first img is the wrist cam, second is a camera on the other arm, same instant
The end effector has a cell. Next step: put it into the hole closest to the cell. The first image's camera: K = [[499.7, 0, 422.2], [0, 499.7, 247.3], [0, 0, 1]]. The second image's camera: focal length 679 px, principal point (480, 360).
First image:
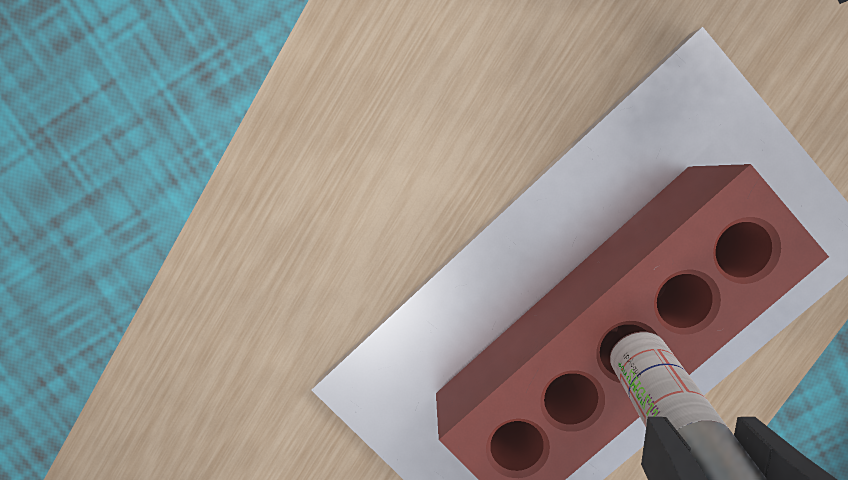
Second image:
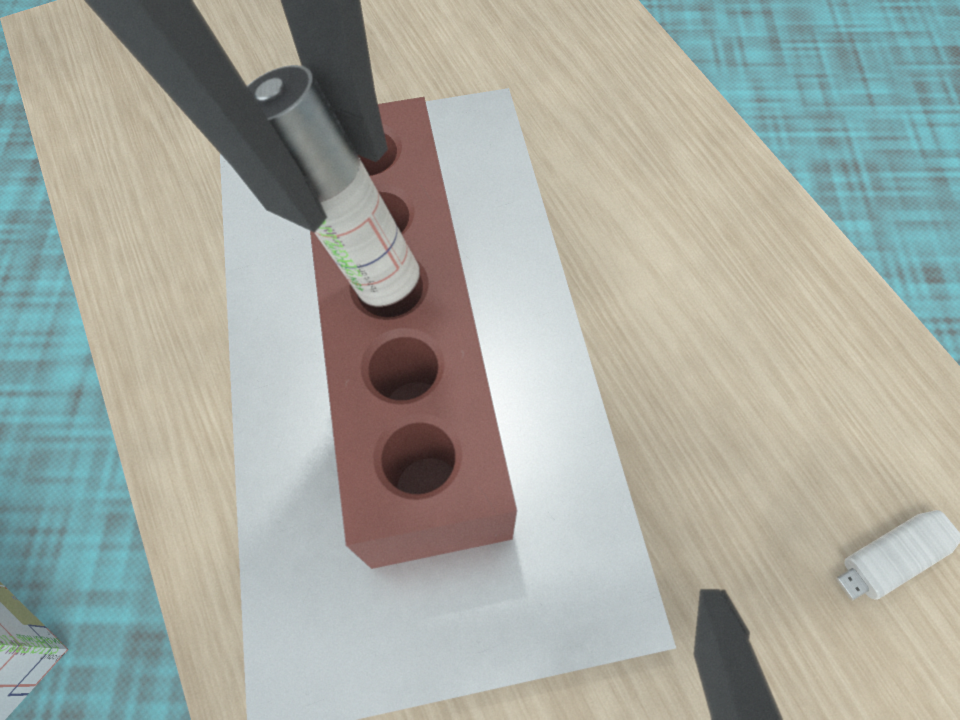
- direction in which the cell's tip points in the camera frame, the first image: [-0.02, -0.44, 0.90]
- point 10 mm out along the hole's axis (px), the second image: (384, 268)
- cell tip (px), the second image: (389, 280)
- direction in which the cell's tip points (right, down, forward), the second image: [0.29, 0.53, 0.80]
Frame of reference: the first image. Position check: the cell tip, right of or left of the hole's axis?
right
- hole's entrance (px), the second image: (389, 285)
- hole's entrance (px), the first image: (629, 352)
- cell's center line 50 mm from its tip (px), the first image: (707, 462)
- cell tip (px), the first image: (637, 353)
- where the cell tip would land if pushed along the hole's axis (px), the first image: (631, 349)
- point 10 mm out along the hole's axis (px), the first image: (640, 362)
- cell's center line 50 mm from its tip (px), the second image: (312, 158)
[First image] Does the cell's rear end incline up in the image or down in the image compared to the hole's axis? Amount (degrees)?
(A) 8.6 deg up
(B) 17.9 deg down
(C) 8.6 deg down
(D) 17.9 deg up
B
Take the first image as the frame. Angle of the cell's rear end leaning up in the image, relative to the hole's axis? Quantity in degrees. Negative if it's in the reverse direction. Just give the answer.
-17.9
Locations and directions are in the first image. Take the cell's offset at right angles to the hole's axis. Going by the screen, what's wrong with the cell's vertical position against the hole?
It's high
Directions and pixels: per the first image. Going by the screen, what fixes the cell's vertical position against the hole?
Bring it lower
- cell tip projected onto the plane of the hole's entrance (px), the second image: (391, 288)
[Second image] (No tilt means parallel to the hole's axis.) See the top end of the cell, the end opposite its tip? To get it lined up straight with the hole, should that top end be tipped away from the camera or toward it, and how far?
Toward the camera, 12.6 degrees.
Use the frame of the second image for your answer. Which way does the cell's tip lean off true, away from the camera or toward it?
Toward
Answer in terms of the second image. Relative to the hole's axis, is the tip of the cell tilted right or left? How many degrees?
right, 12.8 deg
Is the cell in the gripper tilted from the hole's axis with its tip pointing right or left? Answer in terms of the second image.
right
